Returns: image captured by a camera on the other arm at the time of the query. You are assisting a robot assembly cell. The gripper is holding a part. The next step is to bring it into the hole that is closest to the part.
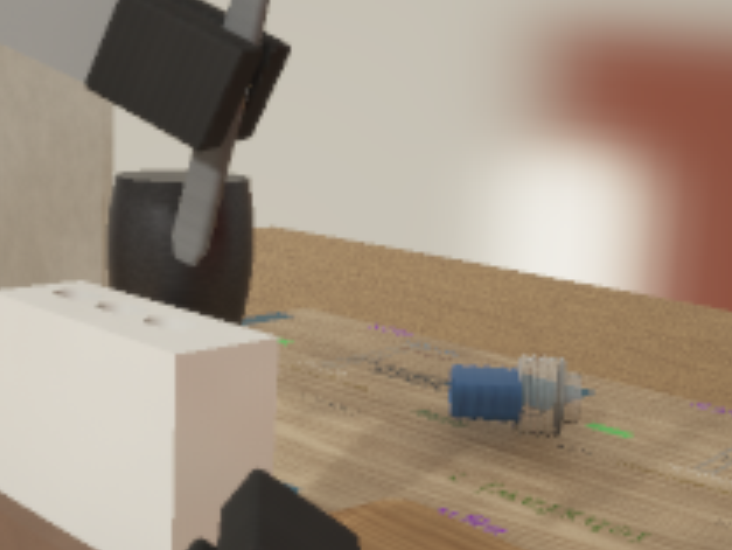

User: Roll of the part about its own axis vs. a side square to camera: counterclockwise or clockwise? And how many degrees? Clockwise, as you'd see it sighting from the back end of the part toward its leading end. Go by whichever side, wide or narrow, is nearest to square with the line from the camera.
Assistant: Hard to tell from this view: probably between 42.0° clockwise and 4.0° clockwise. I'd look again from closer, or from another side.
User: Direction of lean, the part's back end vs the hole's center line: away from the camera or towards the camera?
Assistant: towards
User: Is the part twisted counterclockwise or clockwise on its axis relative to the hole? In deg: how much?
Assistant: Unclear from this view: somewhere between 3.0° counterclockwise and 42.0° counterclockwise. I'd look again from closer, or from another side.
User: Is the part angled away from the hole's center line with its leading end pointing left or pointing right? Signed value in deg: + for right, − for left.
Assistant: -11.5
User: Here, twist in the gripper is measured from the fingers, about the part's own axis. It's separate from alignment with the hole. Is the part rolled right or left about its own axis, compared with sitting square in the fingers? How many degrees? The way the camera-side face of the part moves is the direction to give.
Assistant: Hard to tell from this view: somewhere between 37.0° left and 2.0° right. I'd look again from closer, or from another side.
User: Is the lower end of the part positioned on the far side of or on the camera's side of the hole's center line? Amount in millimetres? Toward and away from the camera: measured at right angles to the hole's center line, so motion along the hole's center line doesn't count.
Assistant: Hard to tell from this view: somewhere between 8.0 mm to the camera's side and 6.0 mm to the far side. I'd look again from closer, or from another side.
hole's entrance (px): (171, 323)
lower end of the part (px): (185, 260)
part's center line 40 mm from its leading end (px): (234, 64)
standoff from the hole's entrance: 12.4 mm
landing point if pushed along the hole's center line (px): (184, 322)
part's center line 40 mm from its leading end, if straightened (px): (191, 56)
